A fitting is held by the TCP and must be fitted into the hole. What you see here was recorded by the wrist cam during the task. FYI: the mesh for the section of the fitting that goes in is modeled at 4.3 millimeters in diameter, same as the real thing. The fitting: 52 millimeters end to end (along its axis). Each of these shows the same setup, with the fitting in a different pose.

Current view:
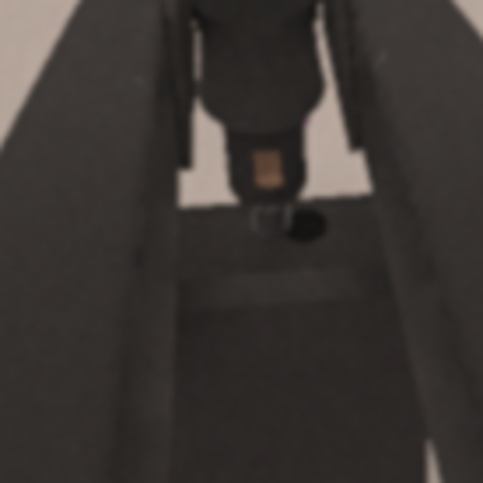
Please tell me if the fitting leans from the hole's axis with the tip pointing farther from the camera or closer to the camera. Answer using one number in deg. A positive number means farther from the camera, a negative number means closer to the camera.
0
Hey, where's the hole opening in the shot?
[305, 225]
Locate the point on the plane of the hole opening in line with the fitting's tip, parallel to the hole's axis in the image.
[271, 228]

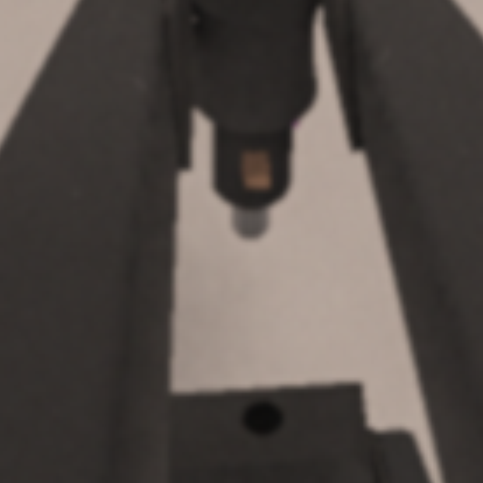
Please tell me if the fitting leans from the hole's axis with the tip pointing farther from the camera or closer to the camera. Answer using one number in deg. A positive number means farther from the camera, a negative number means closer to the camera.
0
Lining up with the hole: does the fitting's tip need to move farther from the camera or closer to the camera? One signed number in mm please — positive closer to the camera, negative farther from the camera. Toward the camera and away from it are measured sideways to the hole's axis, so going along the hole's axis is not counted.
3.9
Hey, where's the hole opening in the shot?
[262, 418]
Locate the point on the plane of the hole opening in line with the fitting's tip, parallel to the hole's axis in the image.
[246, 390]

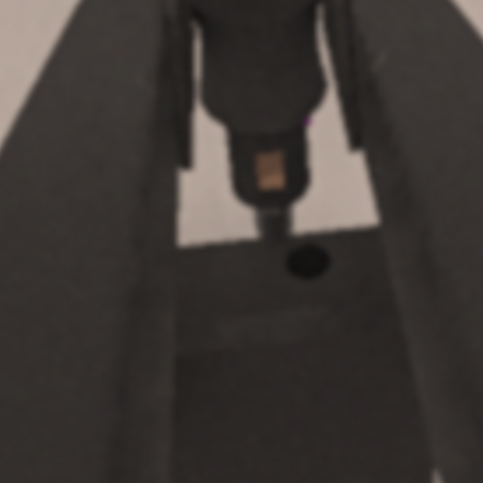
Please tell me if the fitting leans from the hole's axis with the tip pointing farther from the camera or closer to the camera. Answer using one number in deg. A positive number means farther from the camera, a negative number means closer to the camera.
-1
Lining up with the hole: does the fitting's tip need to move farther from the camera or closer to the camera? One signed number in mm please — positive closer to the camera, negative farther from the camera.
4.2
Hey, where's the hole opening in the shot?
[308, 261]
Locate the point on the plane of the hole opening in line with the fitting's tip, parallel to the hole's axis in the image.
[275, 234]

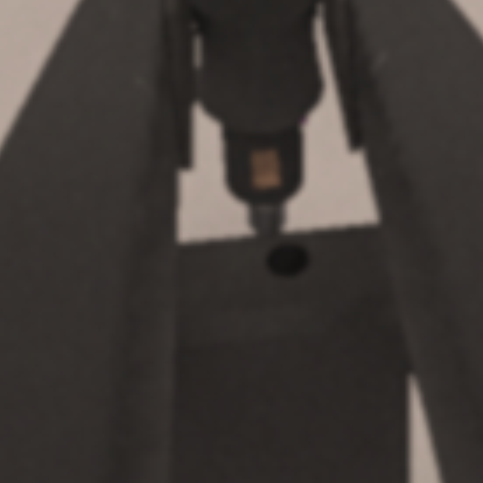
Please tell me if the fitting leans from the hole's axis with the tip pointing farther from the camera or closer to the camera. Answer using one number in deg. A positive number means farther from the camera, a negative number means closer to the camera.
0
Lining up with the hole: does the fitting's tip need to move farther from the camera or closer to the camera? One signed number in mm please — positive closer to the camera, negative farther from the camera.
1.2
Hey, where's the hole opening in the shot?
[288, 259]
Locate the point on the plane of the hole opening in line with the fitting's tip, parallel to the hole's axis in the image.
[269, 253]

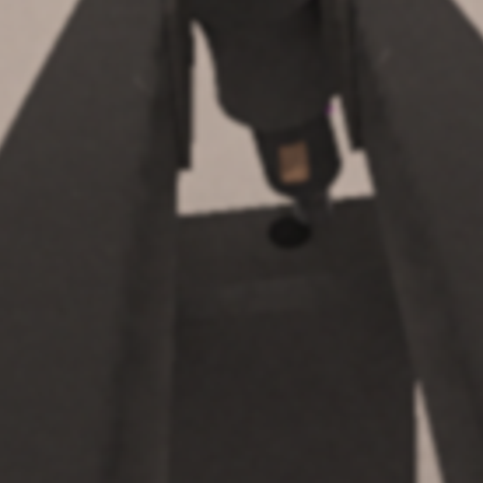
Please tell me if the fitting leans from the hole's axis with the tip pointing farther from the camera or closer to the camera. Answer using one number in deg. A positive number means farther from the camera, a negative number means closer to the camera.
1
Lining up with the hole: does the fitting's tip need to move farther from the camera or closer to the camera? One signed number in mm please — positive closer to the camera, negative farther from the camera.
1.9
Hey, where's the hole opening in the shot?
[290, 231]
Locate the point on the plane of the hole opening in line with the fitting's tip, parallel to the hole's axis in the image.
[316, 215]

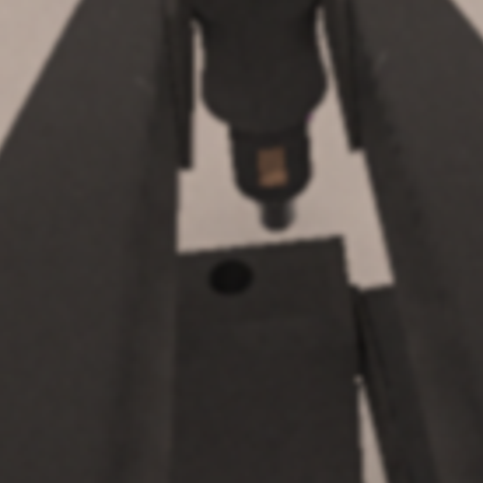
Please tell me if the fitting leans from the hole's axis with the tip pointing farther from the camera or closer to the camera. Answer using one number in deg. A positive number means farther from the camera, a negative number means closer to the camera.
0
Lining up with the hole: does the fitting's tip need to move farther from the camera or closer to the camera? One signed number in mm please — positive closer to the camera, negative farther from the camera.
6.3
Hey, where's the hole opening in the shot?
[230, 277]
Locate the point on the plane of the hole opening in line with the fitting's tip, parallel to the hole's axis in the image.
[278, 224]

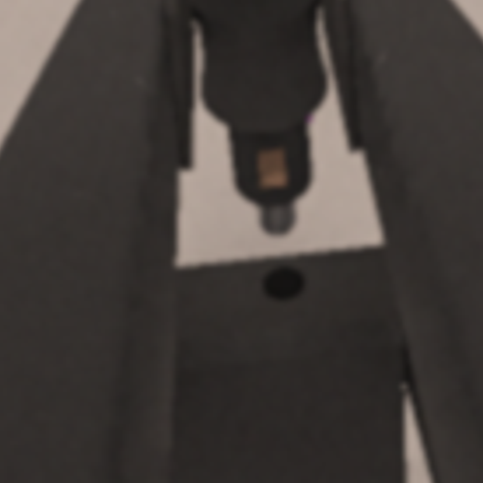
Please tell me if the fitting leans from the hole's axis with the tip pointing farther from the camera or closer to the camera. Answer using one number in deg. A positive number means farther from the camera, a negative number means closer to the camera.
0
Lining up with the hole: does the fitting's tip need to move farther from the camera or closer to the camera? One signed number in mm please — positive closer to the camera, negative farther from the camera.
0.0
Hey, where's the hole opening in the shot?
[283, 283]
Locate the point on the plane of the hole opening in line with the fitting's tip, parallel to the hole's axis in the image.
[283, 283]

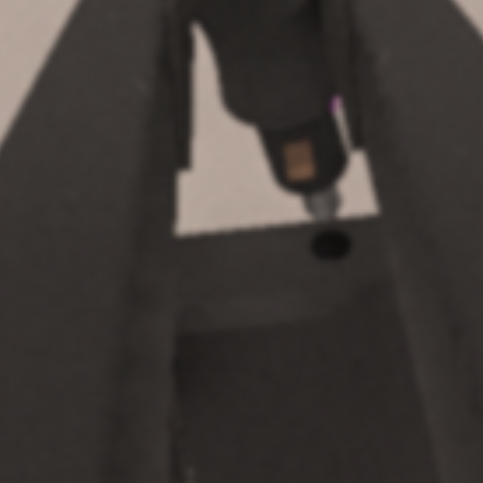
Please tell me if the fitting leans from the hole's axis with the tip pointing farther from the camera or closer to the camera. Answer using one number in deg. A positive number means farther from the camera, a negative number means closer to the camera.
3
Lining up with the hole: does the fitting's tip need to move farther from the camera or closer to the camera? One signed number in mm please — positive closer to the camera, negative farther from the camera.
-3.6
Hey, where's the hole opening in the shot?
[331, 245]
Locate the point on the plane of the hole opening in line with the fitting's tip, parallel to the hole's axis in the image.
[329, 269]
